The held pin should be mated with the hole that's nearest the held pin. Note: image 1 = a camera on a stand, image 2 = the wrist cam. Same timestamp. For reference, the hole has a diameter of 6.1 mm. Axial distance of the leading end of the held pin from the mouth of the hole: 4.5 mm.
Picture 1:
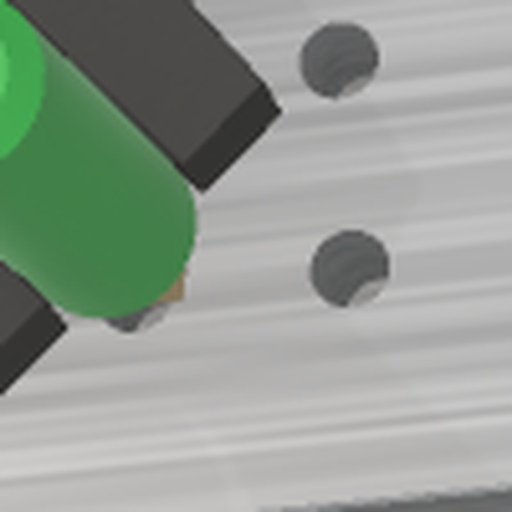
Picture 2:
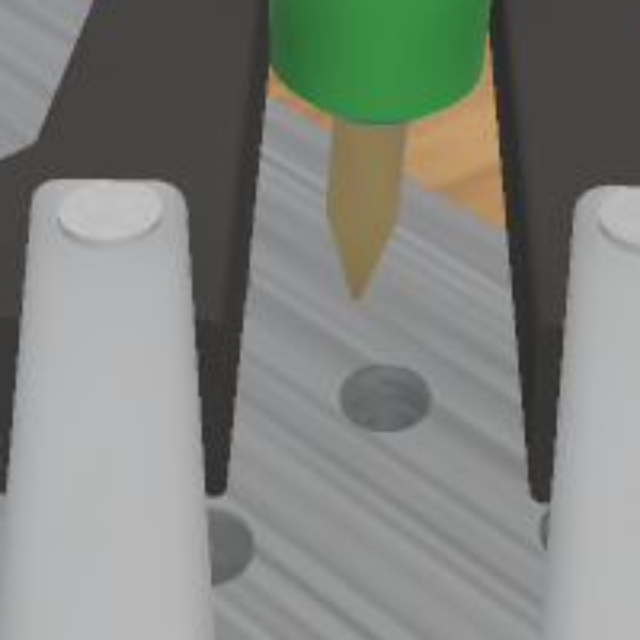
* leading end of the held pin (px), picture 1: (180, 296)
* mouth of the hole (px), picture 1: (134, 293)
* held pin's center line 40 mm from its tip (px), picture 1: (27, 155)
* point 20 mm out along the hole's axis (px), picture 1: (71, 213)
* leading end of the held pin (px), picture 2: (355, 296)
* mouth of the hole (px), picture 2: (385, 397)
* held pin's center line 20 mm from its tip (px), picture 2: (375, 49)
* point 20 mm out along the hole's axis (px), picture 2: (387, 154)
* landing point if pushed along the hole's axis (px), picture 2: (355, 347)
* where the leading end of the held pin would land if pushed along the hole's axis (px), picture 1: (193, 313)

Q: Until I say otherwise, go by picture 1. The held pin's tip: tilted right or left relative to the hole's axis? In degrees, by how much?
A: right, 3°

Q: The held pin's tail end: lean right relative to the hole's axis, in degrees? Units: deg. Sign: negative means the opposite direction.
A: -3

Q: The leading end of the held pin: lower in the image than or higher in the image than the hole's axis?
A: lower

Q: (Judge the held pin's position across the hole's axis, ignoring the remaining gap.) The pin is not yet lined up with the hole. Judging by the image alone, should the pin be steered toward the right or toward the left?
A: Toward the left

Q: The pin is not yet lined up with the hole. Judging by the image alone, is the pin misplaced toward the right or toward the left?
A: Toward the right

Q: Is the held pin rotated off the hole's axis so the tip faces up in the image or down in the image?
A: up
